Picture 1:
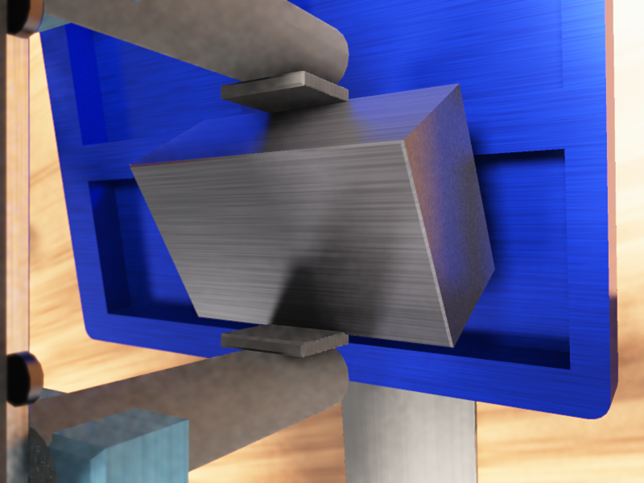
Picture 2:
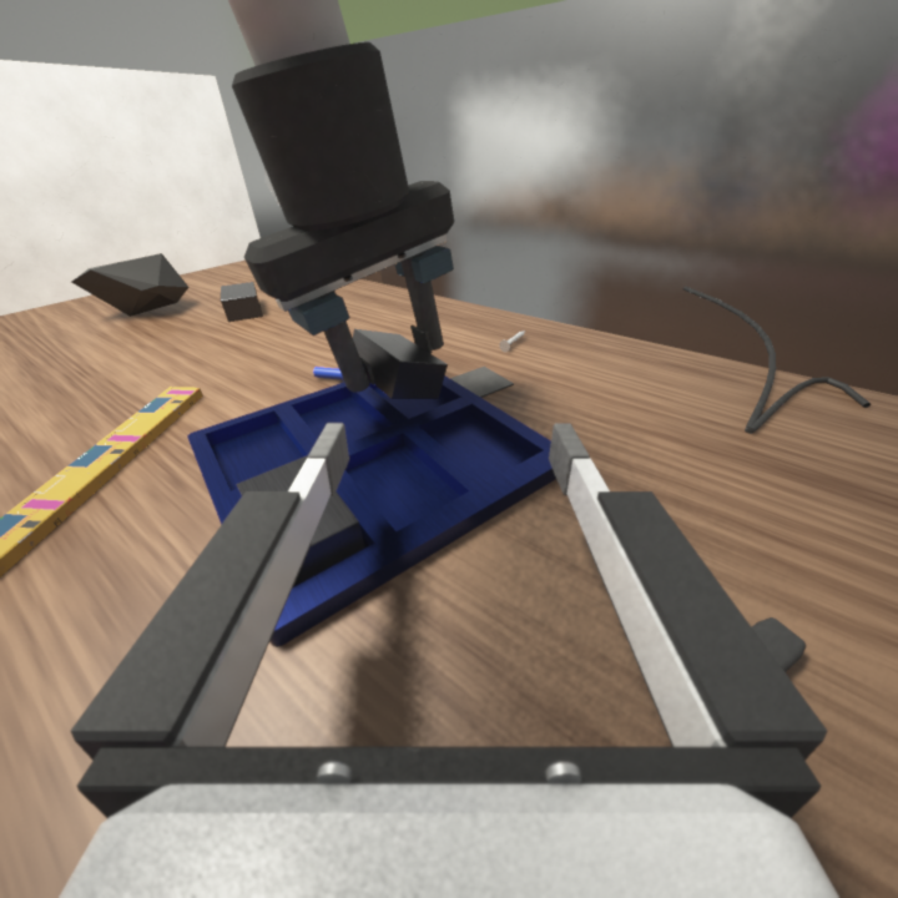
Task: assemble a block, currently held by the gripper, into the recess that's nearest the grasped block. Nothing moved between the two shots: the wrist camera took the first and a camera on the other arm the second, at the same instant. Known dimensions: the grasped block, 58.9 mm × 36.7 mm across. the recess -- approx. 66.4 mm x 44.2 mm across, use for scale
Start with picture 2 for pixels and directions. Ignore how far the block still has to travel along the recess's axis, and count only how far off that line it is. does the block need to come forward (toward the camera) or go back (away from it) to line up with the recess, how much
back, 15.1 mm
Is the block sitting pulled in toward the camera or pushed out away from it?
Pulled in toward the camera, 15.1 mm.
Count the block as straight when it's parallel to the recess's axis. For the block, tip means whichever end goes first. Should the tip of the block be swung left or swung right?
It should be swung right.
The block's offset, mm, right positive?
-12.1 mm
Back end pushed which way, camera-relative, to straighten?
Toward the camera.
